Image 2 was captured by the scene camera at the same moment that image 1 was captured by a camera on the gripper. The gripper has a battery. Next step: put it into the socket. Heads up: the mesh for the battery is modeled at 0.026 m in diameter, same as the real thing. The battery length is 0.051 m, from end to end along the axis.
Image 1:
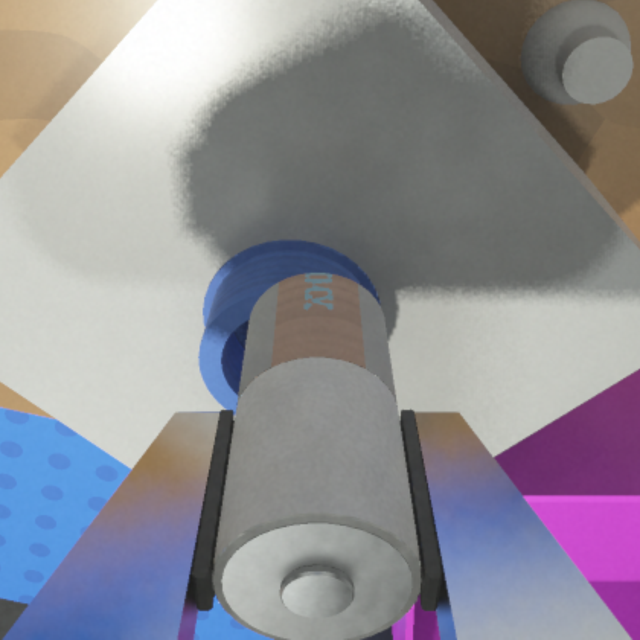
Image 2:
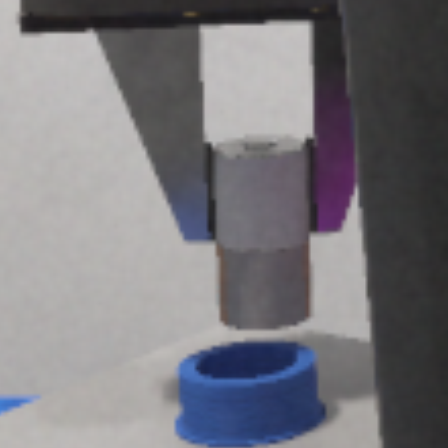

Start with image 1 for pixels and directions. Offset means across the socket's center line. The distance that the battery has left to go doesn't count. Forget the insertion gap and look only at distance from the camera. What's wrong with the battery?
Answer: Too close to the camera.

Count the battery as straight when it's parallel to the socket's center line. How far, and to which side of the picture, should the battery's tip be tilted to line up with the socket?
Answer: 1.6° to the right

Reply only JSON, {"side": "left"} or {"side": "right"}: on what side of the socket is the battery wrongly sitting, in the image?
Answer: {"side": "right"}
